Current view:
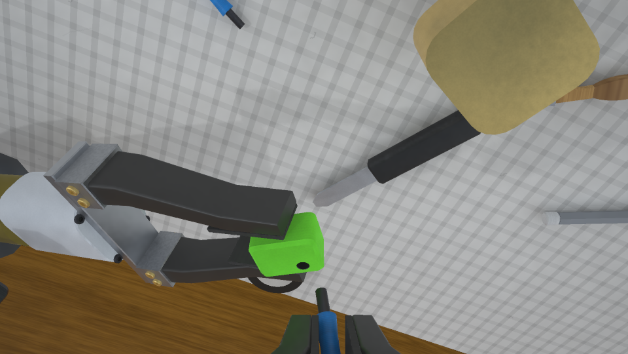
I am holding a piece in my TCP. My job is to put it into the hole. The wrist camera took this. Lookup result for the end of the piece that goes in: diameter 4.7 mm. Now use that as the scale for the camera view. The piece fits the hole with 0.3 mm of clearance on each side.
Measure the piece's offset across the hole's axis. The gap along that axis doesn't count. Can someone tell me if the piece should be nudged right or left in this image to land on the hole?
It should be nudged left.
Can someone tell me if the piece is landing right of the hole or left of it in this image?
It's landing right of it.
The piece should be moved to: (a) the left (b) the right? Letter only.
a
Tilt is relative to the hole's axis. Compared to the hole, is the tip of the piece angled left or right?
Left.
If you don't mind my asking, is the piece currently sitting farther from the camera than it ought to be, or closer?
closer
